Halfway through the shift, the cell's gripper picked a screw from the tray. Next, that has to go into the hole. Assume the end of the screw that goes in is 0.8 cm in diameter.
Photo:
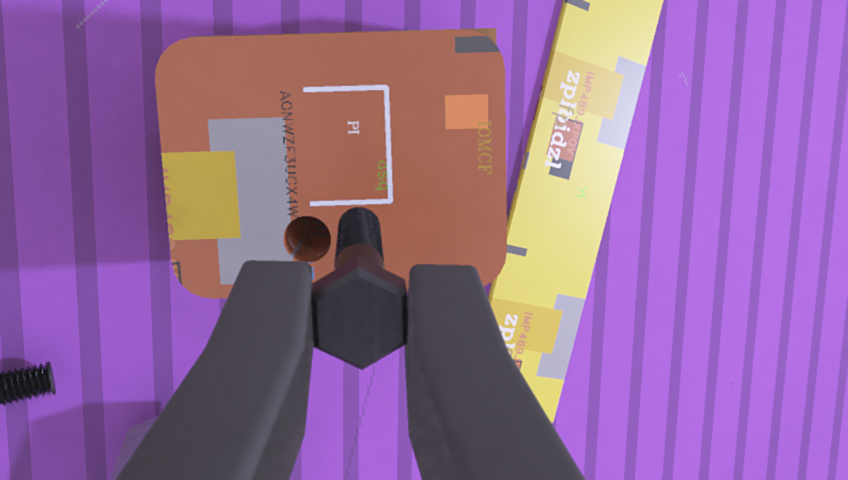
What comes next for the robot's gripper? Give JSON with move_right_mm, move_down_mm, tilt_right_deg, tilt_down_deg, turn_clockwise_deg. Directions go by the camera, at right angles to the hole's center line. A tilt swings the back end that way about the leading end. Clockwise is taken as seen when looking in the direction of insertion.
{"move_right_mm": -10.8, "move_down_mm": 4.2, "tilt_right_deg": -3, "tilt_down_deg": -5, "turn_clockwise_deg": 0}

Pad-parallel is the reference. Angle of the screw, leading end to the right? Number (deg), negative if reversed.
-1

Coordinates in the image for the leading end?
(358, 226)

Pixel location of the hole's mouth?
(307, 239)

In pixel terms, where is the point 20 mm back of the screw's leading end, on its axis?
(359, 259)

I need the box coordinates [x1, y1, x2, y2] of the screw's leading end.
[338, 206, 379, 246]

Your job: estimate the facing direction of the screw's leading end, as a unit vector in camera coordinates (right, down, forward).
[-0.08, -0.28, 0.96]

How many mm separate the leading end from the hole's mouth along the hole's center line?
Unclear when looking along the axis: about 4 to 21 mm. A side view would settle it.

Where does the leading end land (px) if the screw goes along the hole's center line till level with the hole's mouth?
(361, 218)

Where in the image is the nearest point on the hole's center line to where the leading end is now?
(301, 249)

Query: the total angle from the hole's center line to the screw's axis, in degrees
6
